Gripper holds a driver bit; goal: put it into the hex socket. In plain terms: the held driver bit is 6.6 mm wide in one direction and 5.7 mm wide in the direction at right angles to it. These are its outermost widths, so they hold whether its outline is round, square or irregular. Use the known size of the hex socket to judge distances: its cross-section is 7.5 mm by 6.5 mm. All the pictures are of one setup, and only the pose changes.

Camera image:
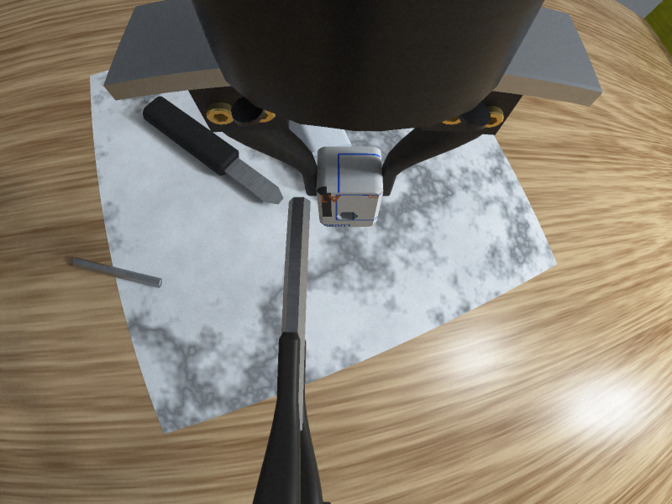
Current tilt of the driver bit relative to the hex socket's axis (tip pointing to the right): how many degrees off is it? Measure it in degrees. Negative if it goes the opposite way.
+1.0
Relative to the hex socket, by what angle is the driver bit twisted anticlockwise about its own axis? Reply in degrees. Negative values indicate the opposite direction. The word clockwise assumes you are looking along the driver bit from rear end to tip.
+1.6
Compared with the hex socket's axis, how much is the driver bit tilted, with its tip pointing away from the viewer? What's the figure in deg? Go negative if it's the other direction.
-3.5
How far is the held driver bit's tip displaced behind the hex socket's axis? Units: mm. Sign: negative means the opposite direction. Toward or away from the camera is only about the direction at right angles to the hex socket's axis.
-16.1
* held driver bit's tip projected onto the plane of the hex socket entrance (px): (300,193)
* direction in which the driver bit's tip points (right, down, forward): [0.02, -0.96, 0.27]

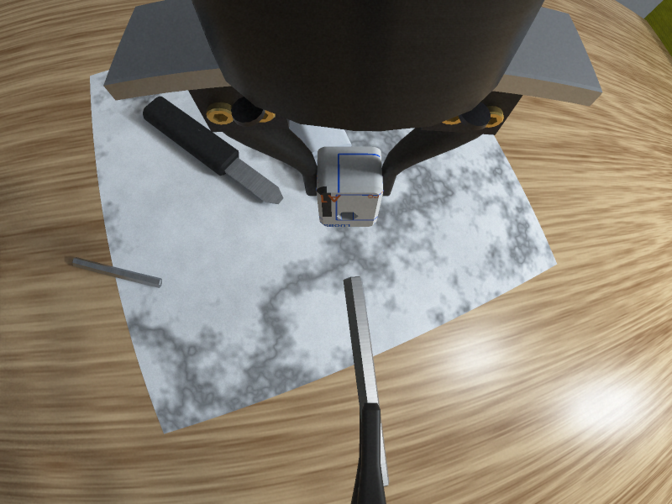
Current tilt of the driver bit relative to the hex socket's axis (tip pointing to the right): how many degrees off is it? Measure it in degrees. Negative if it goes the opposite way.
-7.1
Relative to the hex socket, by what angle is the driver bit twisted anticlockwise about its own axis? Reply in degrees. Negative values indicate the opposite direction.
-17.9
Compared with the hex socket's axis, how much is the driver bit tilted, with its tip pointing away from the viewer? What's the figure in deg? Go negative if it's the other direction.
-0.3
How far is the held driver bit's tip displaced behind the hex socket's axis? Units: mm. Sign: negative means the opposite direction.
0.0
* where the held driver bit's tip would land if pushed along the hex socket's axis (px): (351,216)
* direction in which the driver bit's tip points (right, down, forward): [-0.12, -0.94, 0.33]

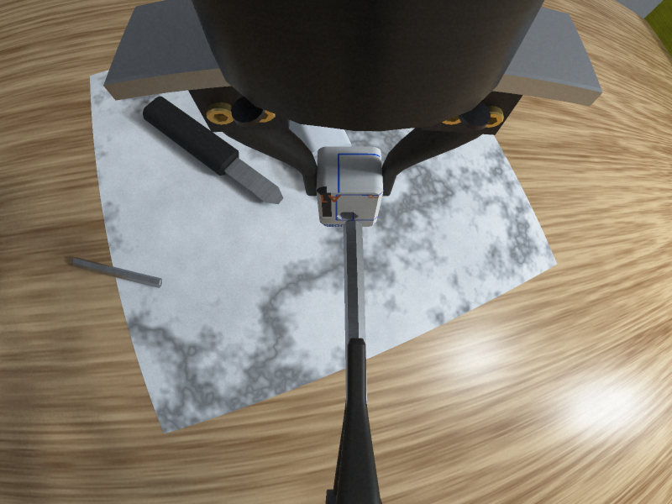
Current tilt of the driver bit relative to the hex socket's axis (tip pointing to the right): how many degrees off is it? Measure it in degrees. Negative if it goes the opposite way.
-0.8
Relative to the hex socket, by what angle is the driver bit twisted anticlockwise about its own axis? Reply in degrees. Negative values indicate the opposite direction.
+14.3
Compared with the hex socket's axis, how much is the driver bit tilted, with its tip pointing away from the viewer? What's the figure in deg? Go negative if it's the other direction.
-0.7
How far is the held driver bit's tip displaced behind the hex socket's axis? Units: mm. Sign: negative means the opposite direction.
+1.2
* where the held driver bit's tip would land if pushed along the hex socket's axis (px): (352,217)
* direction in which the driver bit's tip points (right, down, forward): [-0.01, -0.95, 0.32]

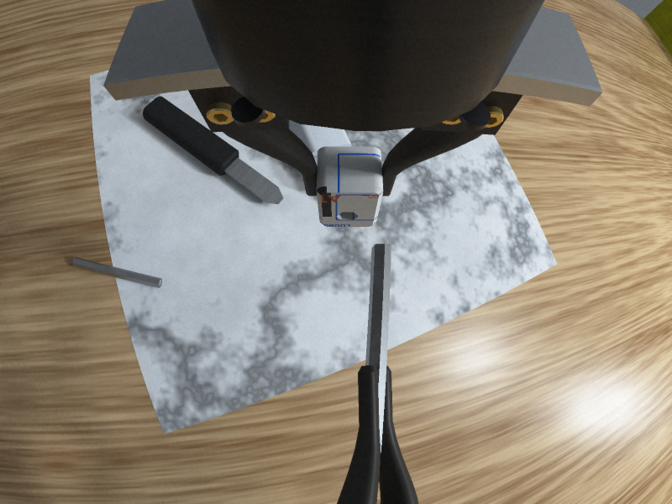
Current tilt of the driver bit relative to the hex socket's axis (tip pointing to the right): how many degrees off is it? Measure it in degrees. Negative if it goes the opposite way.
+4.0
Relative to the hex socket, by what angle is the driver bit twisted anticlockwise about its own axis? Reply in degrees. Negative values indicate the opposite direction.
+16.1
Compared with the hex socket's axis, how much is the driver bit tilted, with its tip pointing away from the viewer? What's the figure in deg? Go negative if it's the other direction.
+3.2
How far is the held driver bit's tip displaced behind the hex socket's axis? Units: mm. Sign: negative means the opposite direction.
+1.8
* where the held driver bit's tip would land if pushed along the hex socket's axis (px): (380,217)
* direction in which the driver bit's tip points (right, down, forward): [0.08, -0.92, 0.38]

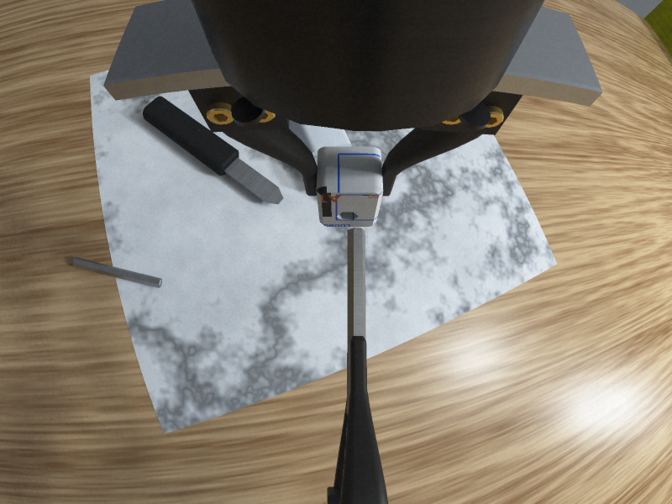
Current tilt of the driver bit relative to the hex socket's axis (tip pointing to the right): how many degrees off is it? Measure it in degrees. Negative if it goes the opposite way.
+0.5
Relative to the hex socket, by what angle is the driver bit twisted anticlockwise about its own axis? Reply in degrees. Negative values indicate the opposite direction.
-9.2
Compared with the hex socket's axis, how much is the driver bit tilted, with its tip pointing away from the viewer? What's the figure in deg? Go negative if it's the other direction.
-7.6
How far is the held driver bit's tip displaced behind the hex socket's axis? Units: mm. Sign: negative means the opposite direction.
+10.3
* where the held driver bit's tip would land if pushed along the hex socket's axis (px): (356,227)
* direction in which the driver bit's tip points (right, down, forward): [0.01, -0.98, 0.20]

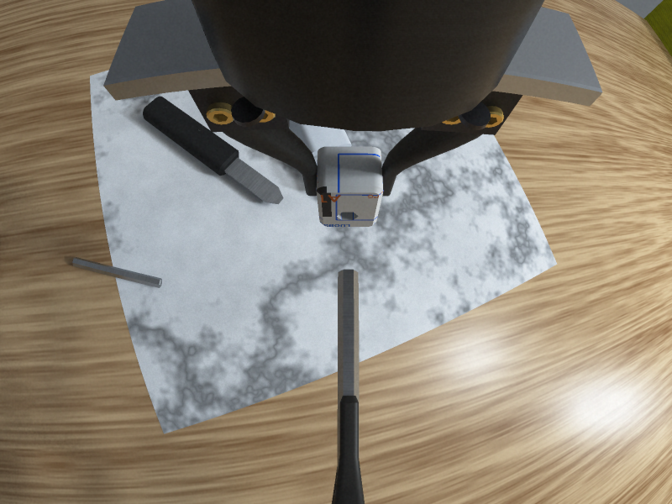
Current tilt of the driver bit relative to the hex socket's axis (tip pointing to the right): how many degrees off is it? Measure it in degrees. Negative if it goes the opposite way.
0.0
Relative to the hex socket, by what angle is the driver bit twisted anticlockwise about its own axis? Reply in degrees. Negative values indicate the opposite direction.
0.0
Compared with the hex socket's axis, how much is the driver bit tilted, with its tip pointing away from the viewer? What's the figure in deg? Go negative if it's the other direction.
0.0
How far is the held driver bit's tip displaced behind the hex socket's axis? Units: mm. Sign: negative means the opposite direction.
0.0
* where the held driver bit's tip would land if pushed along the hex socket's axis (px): (347,216)
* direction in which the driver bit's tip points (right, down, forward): [0.00, -0.94, 0.33]
